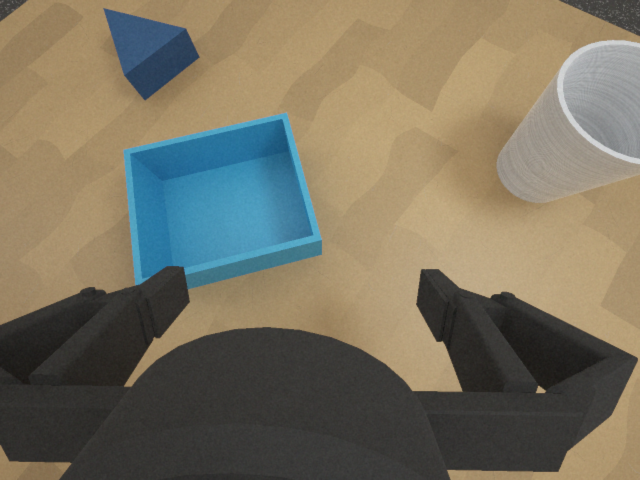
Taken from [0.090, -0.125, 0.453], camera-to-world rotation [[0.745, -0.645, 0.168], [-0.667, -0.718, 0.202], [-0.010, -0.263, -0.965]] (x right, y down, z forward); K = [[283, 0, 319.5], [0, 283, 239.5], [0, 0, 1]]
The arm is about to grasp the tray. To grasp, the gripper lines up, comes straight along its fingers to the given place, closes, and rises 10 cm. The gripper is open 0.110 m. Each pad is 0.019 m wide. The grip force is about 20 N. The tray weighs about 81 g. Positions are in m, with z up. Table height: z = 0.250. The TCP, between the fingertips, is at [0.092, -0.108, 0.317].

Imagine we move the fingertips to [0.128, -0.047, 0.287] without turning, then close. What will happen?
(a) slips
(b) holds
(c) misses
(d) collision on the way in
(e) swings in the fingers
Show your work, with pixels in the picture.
Open fingertips: [202, 182] and [372, 183]
Their height above the table: 0.037 m
Way in: clear.
The fingers overlap it by 0.012 m from their tips.
Width at the pads: 0.008 m
Once gripped, the pads press on it head-on.
Weight: about 81 g
Center of mass: [230, 208]
The pads can hold that.
Answer: b
